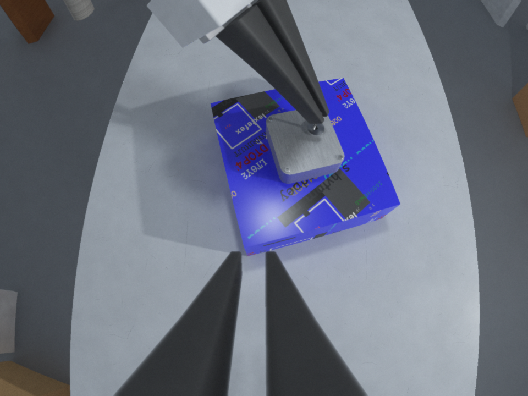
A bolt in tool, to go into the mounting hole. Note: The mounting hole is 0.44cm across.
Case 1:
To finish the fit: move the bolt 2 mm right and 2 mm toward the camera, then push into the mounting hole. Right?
No. That move goes the wrong way. Tilt the bolt's tail end 2 degrees left, pivoting on its tip. Move the bolt 2 mm right and 2 mm away from the camera. Then slide it straight in.

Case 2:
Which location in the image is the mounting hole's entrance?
(315, 127)

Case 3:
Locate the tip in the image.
(314, 128)

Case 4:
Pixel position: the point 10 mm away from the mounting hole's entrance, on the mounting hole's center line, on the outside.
(317, 122)

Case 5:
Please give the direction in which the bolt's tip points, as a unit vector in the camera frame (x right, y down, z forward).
[-0.04, 0.34, 0.94]

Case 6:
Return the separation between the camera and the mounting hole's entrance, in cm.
31.1 cm

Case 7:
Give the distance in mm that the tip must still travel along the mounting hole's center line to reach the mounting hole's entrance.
0 mm

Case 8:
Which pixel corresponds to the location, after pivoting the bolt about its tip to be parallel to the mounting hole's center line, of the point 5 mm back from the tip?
(314, 125)

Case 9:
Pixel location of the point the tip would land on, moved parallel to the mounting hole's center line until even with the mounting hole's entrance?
(314, 128)
